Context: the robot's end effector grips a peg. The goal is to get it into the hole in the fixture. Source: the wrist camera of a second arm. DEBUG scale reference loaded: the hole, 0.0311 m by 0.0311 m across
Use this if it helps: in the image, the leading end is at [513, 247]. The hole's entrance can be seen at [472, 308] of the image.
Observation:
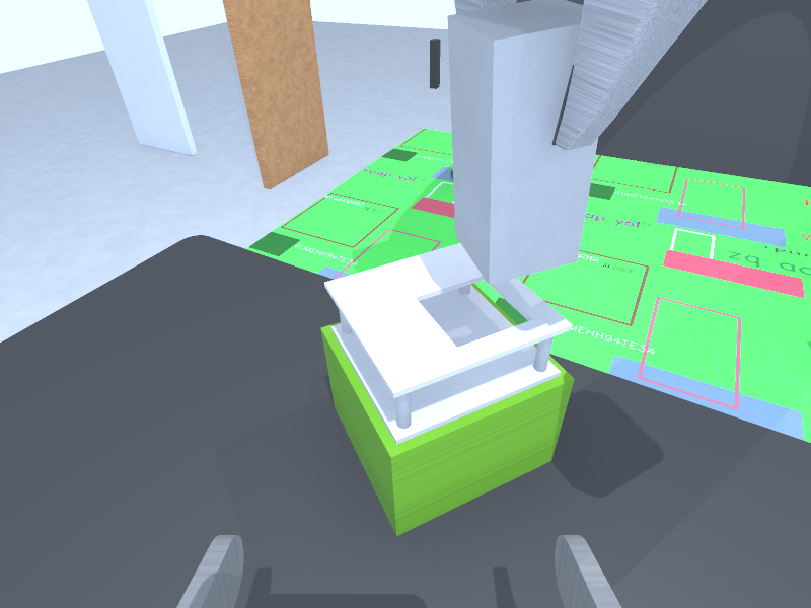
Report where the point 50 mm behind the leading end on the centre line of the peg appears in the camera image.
[521, 97]
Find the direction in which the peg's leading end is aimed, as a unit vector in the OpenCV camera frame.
[0.11, 0.74, 0.66]
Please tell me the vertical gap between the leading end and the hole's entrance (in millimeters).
24 mm
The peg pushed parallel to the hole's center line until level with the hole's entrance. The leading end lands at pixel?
[505, 303]
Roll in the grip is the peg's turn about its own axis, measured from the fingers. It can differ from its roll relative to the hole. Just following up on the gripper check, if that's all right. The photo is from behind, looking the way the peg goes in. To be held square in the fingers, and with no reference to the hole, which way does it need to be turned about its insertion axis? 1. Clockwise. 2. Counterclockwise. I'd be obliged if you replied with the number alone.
2
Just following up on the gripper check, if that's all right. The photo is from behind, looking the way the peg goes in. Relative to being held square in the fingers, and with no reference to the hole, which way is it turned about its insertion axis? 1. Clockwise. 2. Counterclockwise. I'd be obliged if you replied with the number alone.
1
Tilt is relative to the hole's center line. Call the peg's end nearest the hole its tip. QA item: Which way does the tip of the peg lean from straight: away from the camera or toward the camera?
The tip leans 4° away from the camera.
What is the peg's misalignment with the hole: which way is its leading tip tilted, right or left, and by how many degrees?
Right, 4 degrees
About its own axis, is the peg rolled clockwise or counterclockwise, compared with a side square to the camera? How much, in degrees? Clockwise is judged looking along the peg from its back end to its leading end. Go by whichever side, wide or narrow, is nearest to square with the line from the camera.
Counterclockwise, 27°
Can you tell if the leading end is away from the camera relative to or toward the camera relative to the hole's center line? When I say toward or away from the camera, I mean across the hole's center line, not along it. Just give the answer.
Away
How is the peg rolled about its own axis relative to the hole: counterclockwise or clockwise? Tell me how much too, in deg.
Clockwise, 11°
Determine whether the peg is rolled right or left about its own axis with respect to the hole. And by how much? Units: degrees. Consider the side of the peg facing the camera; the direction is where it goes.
Left, 11°
